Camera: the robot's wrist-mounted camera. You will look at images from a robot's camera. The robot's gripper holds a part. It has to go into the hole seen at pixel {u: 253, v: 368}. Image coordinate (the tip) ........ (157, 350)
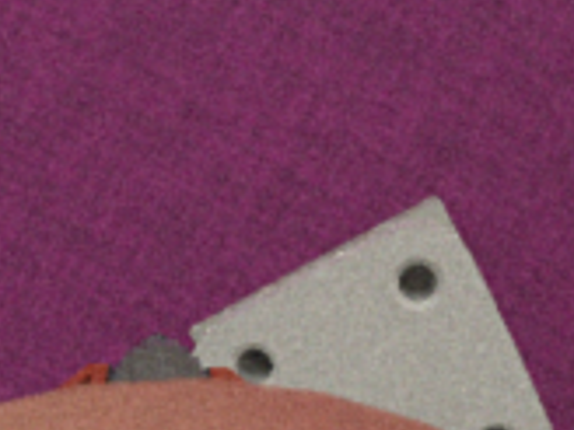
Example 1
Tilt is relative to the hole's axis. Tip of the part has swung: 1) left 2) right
1
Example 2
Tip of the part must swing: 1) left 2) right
2
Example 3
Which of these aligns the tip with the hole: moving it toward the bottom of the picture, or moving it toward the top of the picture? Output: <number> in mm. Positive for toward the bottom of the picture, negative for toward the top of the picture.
4.6
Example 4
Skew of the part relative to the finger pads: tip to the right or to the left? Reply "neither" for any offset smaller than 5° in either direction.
neither
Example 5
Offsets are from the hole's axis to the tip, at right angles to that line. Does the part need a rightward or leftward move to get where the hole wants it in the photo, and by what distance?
Rightward, 21.6 mm
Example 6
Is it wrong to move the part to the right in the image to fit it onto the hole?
No
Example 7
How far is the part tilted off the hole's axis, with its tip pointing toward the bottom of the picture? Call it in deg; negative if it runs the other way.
-1
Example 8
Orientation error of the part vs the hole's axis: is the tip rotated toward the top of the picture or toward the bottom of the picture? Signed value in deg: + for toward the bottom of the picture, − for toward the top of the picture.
-1
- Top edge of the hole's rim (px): (253, 350)
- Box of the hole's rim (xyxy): [234, 350, 271, 386]
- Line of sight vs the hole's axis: 16°
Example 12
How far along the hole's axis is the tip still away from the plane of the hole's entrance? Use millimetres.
Unclear at this size: about 0 to 21 mm. A closer look would help.
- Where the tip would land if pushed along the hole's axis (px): (165, 343)
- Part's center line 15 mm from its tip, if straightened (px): (140, 365)
